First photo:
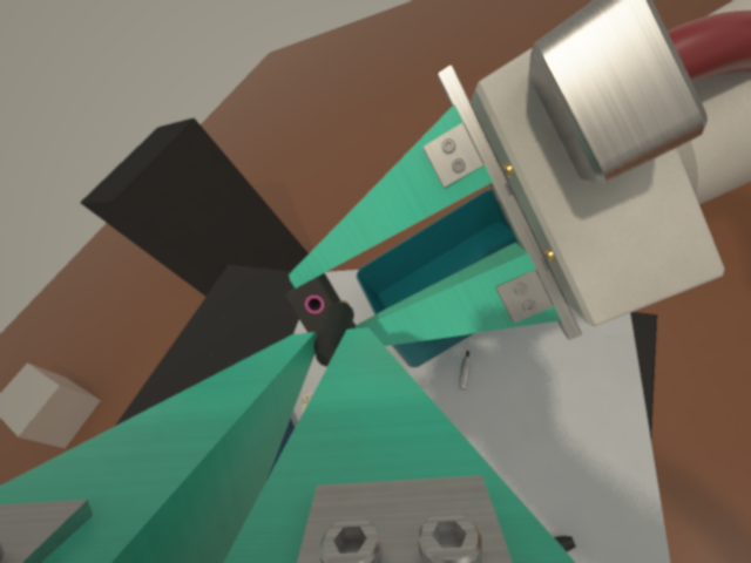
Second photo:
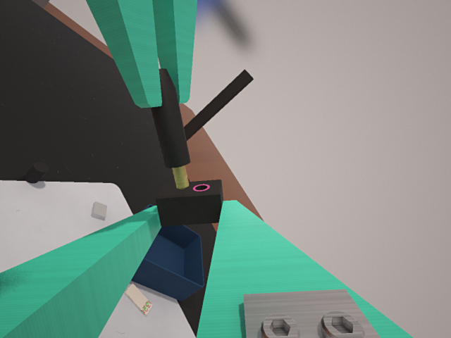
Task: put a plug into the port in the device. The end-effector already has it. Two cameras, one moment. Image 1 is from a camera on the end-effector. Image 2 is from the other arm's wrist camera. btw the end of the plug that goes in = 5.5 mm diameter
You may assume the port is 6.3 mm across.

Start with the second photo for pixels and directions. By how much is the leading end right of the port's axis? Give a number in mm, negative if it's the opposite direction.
-8.3
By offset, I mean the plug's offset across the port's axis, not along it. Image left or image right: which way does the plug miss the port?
Image left
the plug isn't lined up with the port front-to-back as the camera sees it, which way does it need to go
back, away from the camera
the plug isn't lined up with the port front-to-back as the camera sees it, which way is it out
forward, toward the camera
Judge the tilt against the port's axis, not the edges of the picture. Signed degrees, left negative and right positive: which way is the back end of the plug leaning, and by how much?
-3°
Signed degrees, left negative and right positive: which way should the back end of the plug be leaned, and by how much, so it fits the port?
+3°
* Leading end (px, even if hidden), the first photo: (343, 305)
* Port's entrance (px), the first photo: (314, 304)
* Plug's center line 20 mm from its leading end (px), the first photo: (338, 322)
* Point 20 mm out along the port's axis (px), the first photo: (304, 317)
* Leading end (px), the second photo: (183, 187)
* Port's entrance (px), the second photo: (201, 187)
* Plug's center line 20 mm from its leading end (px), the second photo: (173, 142)
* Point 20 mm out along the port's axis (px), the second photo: (196, 148)
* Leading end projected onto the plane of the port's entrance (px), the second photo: (185, 200)
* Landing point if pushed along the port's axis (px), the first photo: (345, 302)
